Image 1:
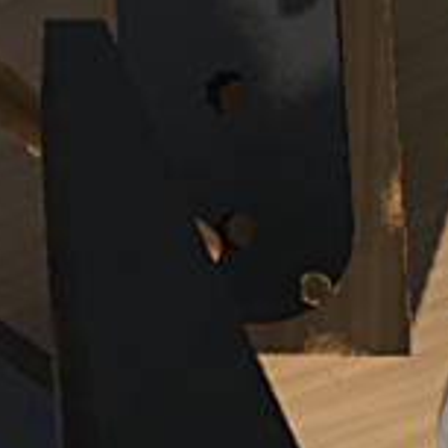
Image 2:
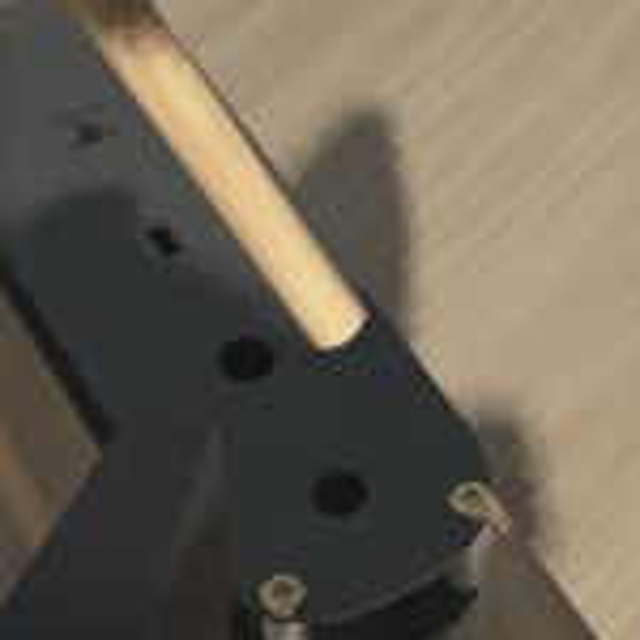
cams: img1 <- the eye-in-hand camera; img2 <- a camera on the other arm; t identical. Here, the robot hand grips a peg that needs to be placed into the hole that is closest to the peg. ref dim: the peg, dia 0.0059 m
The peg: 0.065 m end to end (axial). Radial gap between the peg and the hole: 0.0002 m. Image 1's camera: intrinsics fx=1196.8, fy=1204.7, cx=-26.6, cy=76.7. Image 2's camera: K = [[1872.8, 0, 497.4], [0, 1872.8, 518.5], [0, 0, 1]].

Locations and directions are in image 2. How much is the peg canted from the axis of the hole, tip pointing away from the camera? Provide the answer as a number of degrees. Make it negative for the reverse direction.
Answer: -14

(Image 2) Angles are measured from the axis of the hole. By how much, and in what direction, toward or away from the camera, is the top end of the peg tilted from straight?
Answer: 14° away from the camera

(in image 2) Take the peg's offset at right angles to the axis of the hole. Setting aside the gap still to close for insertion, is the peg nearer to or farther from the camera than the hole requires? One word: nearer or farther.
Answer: nearer

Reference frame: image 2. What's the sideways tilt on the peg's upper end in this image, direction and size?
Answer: Left, 27°

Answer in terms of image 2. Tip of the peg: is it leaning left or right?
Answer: Right.
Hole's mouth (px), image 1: x=234, y=231
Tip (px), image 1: x=201, y=250
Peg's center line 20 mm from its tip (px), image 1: x=123, y=189
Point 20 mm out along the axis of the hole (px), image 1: x=214, y=233
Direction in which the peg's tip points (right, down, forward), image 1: [0.60, 0.46, 0.65]
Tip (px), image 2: x=339, y=327
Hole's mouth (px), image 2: x=339, y=492
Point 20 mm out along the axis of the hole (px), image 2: x=333, y=383
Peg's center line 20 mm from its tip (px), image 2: x=230, y=174
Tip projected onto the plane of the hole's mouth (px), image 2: x=347, y=506
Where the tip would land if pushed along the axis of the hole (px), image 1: x=234, y=244

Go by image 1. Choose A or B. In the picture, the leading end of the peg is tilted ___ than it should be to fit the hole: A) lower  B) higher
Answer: A

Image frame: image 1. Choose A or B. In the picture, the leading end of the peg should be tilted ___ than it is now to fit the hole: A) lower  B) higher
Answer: B
